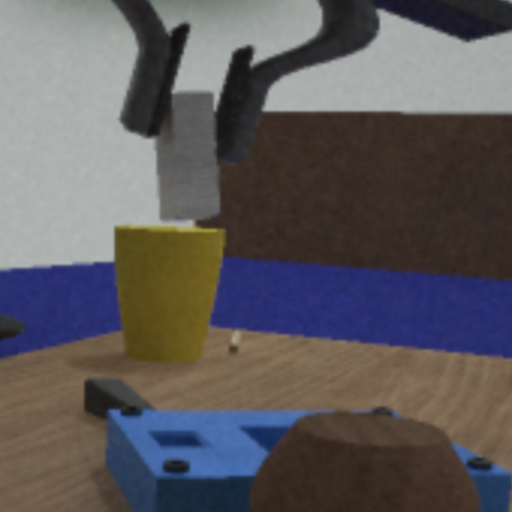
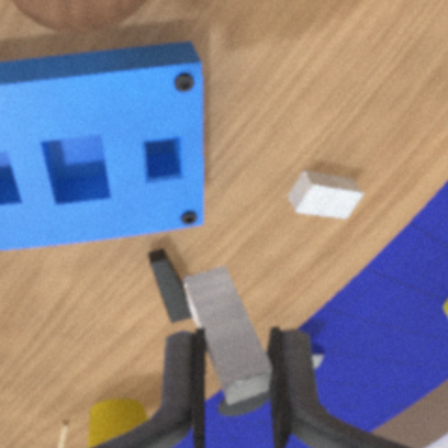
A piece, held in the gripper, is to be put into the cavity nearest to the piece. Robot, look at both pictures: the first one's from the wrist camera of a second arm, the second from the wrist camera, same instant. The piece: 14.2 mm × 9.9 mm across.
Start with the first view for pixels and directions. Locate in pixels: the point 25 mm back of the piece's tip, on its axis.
(182, 109)

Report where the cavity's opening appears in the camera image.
(179, 438)

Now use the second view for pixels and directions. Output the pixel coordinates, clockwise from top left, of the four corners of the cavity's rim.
(145, 143), (180, 138), (181, 176), (148, 181)

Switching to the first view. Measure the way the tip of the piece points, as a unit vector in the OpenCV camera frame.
[0.07, 0.99, 0.11]

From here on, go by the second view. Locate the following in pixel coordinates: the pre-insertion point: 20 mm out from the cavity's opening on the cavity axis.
(175, 202)

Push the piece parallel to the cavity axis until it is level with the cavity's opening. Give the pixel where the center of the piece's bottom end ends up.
(166, 152)

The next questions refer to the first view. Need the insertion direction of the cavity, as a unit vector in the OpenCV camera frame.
[-0.05, 0.98, 0.19]

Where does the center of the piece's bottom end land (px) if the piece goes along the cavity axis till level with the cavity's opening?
(178, 441)

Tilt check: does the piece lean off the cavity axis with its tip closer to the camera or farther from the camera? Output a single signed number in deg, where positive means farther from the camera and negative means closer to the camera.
-5

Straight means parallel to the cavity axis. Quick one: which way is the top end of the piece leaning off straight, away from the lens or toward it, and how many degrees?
Away from the lens, 5°

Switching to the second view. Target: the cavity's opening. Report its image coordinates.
(164, 160)

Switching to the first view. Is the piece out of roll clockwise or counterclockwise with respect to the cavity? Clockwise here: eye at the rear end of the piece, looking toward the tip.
counterclockwise

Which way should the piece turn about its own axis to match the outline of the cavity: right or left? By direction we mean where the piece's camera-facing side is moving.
left

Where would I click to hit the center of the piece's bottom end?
(189, 218)

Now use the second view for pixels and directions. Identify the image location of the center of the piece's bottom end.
(206, 286)

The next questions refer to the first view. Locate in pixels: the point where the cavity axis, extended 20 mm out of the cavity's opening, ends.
(183, 358)

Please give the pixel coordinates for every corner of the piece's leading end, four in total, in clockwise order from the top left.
(160, 222), (179, 217), (220, 215), (199, 220)

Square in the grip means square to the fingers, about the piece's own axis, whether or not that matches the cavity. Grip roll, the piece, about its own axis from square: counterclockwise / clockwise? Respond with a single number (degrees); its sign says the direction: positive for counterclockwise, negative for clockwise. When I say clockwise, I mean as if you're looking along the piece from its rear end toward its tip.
+4

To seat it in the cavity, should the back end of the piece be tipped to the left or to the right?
right

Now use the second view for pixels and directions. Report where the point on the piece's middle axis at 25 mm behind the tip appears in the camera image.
(245, 378)

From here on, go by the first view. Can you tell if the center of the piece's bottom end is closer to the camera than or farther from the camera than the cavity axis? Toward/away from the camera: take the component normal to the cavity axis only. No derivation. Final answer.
closer

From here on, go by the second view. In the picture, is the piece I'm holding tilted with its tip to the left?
Yes

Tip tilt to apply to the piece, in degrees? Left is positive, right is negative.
-4°
